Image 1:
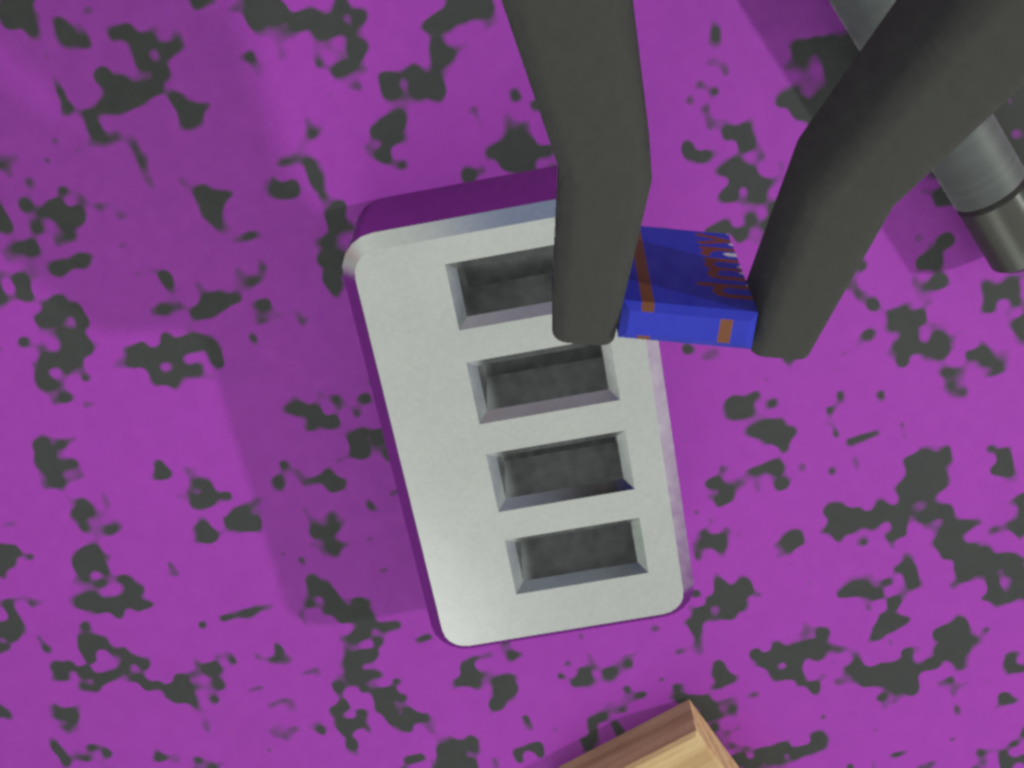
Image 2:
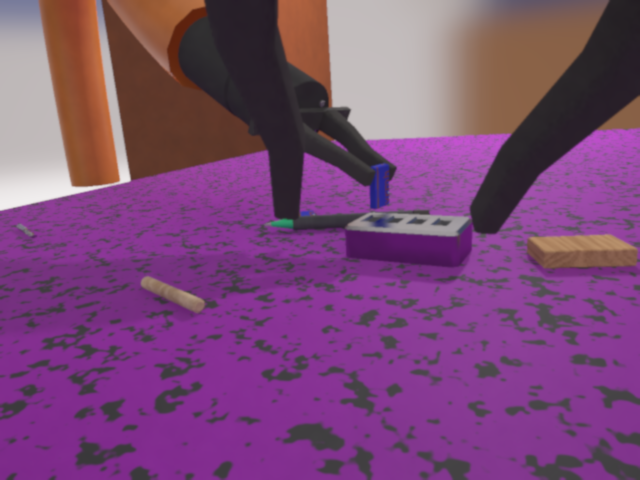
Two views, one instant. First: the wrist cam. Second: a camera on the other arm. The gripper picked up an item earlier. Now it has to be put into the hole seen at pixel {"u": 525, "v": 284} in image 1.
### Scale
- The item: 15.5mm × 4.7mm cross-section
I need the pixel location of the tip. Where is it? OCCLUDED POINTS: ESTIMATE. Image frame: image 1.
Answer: [667, 242]
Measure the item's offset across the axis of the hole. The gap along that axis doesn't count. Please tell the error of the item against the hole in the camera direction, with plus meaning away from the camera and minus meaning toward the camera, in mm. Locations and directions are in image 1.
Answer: -1.8 mm
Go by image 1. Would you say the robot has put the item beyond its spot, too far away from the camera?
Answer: No
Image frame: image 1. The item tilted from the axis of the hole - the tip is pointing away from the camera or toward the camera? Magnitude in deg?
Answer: Toward, 2 deg
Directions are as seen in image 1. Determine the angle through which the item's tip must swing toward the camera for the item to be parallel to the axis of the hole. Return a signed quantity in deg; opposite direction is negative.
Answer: -2
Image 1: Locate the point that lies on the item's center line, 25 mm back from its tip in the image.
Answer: [685, 316]
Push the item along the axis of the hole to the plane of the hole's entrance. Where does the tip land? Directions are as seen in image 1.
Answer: [664, 236]
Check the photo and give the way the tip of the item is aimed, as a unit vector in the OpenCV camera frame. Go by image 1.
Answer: [0.03, -0.44, 0.90]
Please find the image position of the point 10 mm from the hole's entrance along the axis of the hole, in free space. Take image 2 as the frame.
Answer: [372, 202]
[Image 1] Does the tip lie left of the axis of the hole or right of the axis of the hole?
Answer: Right
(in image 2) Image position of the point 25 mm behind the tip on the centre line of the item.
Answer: [379, 170]
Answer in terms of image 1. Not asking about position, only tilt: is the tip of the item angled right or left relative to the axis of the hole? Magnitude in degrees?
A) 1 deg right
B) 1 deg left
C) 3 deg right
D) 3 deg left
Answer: C
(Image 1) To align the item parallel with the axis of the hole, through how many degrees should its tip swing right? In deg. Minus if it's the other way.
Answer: -3
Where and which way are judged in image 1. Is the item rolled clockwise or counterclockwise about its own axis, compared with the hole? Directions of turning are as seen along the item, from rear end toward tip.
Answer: Clockwise
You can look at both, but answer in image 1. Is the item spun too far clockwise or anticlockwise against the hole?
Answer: clockwise
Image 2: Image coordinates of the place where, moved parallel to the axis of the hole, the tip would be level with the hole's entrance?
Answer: [380, 211]
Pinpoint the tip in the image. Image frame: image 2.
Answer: [379, 206]
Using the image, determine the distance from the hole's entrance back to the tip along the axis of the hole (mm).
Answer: 3.1 mm
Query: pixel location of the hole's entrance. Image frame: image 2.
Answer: [373, 218]
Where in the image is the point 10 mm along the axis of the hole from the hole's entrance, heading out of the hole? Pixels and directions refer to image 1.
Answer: [527, 309]
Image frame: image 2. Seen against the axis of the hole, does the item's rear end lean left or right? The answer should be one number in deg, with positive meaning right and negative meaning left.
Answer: 1
